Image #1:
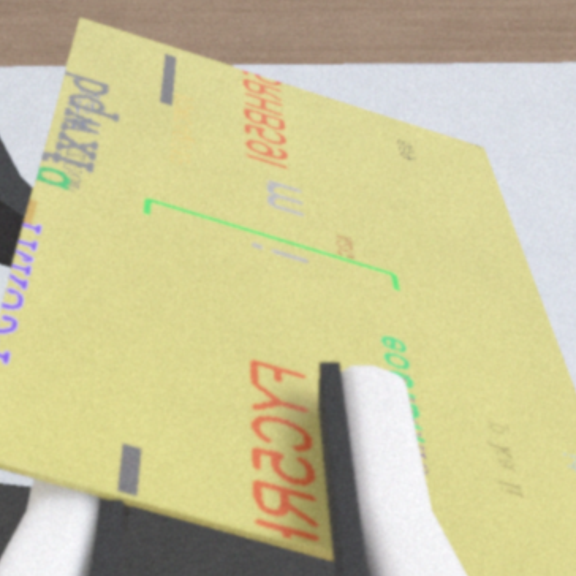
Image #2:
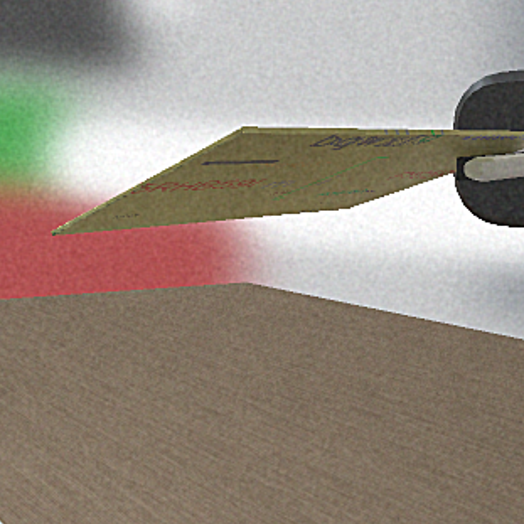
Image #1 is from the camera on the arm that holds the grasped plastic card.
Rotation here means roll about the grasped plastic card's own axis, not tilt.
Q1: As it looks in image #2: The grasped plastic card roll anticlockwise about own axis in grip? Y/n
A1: yes

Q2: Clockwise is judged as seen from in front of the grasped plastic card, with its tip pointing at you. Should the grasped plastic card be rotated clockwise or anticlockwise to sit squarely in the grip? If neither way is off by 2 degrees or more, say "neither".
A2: clockwise

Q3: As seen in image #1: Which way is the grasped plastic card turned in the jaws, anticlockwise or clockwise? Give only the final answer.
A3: clockwise

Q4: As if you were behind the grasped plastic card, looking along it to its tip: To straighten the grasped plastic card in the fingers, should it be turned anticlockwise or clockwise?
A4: anticlockwise
